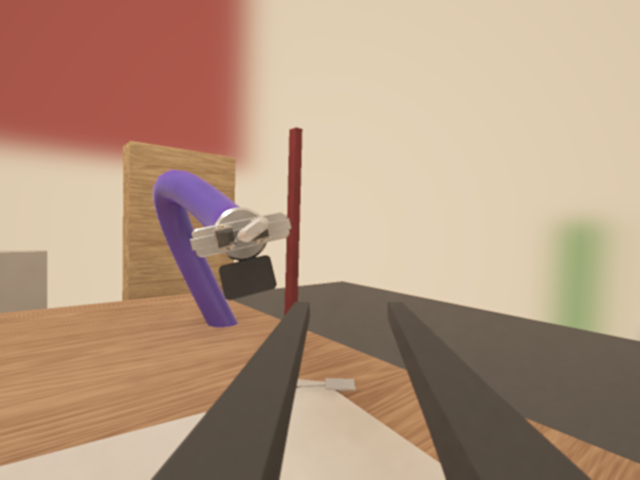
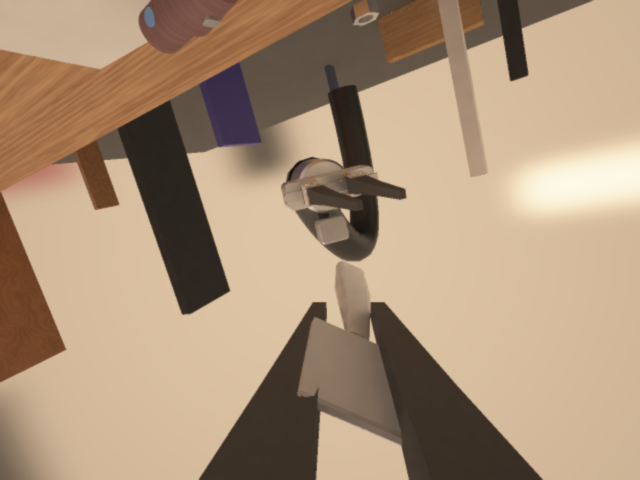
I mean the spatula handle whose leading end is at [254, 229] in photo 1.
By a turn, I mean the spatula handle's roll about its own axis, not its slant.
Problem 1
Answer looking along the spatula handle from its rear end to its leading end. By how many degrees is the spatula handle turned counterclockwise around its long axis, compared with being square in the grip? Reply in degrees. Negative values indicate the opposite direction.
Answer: -24

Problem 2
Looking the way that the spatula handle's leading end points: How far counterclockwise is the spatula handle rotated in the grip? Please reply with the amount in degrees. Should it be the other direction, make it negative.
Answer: -24

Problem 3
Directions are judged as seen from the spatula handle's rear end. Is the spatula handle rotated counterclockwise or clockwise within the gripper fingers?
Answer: Clockwise

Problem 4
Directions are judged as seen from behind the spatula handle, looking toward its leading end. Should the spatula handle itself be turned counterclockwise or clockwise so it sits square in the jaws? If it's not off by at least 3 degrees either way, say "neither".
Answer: Counterclockwise
